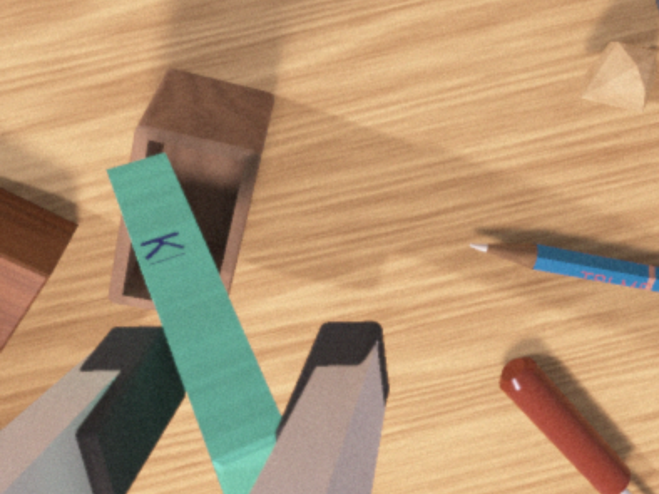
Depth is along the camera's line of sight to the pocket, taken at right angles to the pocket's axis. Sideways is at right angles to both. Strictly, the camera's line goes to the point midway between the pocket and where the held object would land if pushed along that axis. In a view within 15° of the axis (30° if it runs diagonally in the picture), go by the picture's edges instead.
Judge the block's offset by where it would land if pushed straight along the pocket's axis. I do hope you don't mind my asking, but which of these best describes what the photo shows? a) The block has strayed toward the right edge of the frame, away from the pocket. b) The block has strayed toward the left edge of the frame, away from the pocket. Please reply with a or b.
b
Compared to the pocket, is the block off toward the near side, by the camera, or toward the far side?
Toward the near side, 8 mm.
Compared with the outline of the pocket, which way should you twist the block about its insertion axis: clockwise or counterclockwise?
Twist it clockwise.
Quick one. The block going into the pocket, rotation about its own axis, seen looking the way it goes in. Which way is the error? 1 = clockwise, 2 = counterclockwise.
2
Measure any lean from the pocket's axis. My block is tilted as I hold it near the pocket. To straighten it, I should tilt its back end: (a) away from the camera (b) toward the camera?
b
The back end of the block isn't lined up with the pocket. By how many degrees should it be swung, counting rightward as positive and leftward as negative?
-26°
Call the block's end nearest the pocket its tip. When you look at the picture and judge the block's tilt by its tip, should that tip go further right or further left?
The tip should go further right.
